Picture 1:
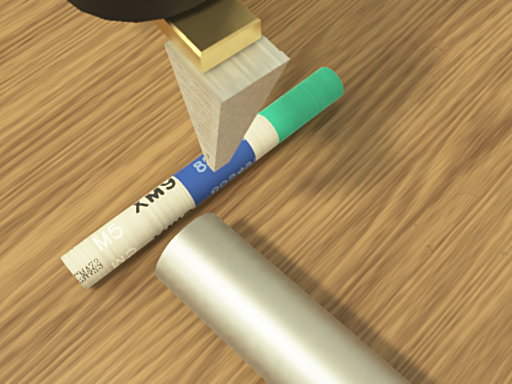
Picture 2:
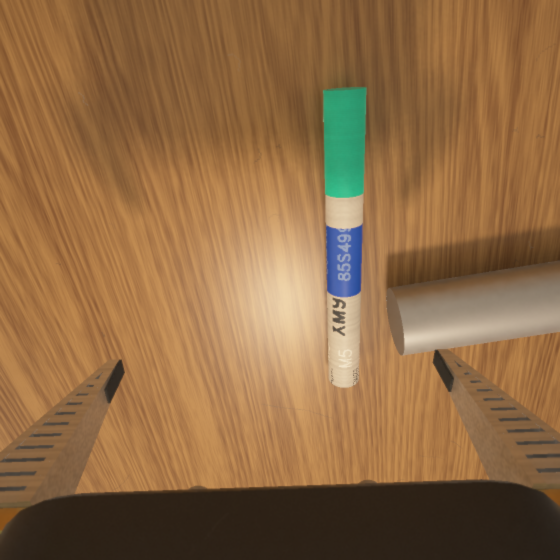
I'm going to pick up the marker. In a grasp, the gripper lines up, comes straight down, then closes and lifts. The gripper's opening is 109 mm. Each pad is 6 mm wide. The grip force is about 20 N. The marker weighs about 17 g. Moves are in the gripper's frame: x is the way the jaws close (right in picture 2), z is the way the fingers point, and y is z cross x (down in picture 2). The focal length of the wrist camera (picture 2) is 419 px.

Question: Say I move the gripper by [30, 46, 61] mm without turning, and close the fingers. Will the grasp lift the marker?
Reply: Yes

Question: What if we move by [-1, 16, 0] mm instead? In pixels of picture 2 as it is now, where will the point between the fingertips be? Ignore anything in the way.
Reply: [277, 396]

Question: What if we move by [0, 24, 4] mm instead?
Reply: [280, 403]

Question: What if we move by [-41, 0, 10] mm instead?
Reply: [168, 347]

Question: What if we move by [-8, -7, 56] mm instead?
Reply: [258, 272]

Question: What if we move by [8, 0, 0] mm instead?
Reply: [302, 360]

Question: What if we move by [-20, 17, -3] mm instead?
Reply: [225, 405]

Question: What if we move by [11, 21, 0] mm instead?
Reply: [309, 405]

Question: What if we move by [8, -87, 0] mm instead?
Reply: [300, 87]
